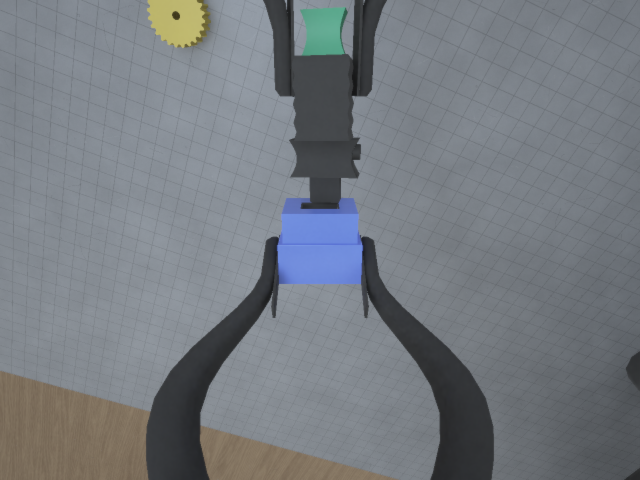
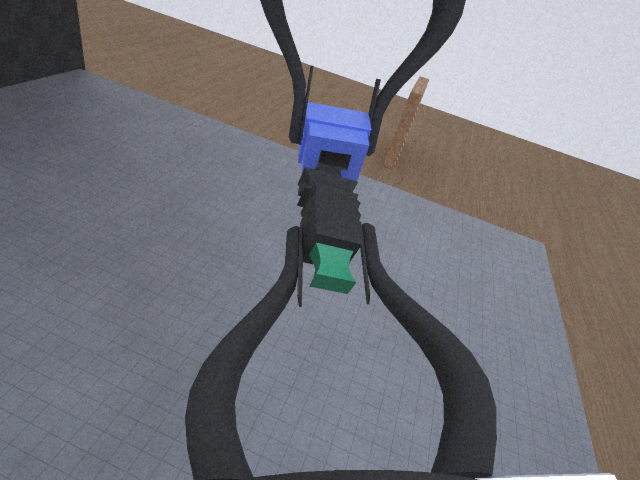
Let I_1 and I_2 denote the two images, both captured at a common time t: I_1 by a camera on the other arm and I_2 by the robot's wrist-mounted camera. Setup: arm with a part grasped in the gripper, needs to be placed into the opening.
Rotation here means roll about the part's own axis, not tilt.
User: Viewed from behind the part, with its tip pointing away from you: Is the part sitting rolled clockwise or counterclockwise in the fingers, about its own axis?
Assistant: clockwise

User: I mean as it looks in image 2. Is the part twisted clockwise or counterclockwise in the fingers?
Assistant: clockwise

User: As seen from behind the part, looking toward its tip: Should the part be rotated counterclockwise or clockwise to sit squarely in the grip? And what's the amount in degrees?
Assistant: counterclockwise, 23°
